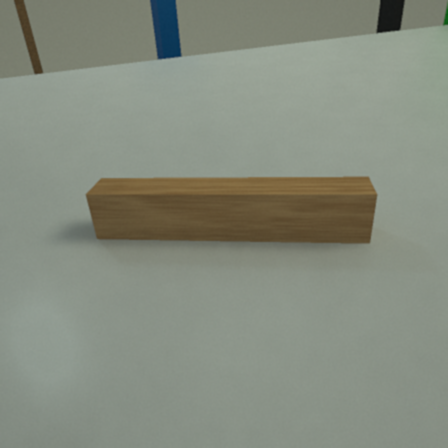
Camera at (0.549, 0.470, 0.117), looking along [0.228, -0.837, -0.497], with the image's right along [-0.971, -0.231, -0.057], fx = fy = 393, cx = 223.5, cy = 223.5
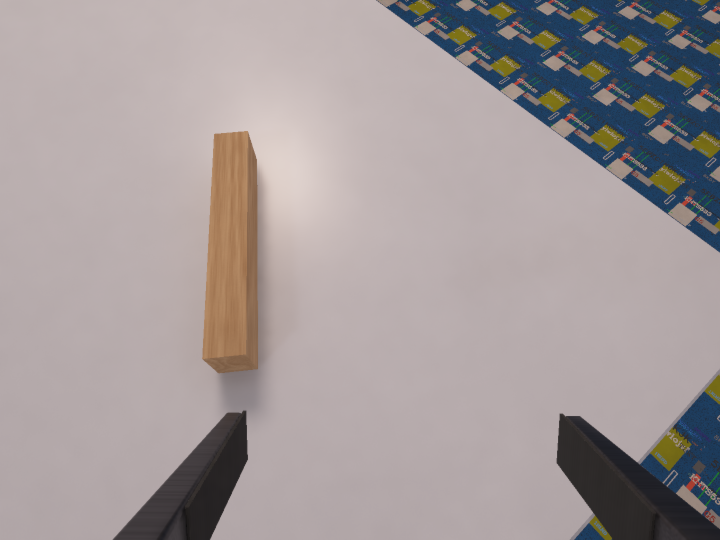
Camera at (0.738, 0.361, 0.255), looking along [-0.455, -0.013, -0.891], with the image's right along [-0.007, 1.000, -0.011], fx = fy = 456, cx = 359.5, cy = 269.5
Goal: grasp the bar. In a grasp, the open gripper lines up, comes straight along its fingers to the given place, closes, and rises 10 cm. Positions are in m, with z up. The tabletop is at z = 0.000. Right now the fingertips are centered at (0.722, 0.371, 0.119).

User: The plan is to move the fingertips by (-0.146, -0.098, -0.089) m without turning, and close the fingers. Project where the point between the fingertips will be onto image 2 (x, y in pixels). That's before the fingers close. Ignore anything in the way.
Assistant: (220, 198)

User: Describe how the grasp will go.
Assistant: It's held firmly, and lifts cleanly.
